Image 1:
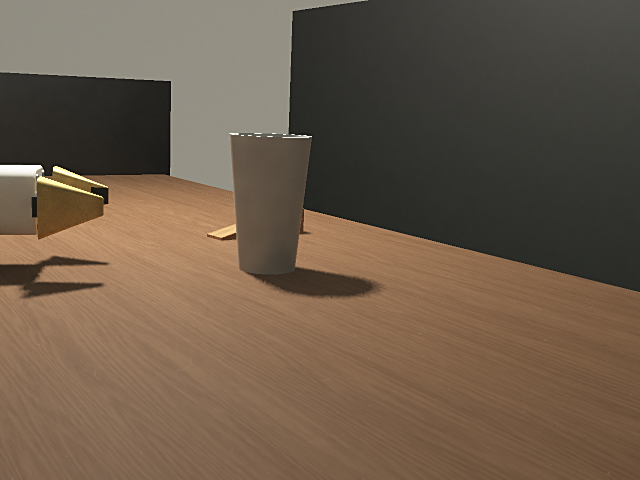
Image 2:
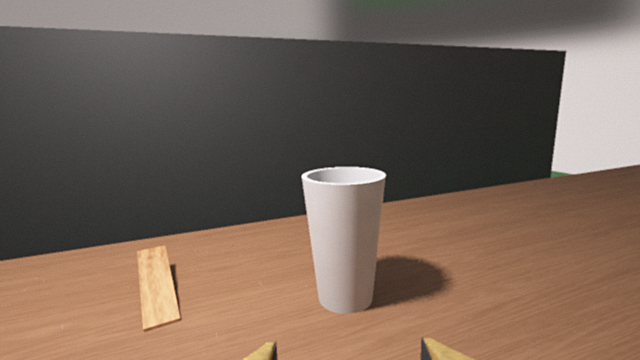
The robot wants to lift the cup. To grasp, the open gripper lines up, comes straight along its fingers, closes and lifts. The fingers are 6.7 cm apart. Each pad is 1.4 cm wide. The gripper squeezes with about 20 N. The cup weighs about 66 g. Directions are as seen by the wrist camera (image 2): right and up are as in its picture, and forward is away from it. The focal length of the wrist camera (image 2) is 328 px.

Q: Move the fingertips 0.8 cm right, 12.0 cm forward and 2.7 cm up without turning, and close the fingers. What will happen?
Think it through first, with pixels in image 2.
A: Open fingertips: [305, 245] and [385, 242]
Their height above the table: 5.5 cm
Way in: clear.
The fingers overlap it by 2.1 cm from their tips.
Width at the pads: 5.5 cm
Once gripped, the pads press on it about 20° from head-on.
Weight: about 66 g
Center of mass: [344, 240]
The pads can hold that.
Answer: It's held firmly, and lifts cleanly.

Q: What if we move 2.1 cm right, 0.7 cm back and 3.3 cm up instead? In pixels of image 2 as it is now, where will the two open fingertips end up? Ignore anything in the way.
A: [321, 289] and [472, 285]
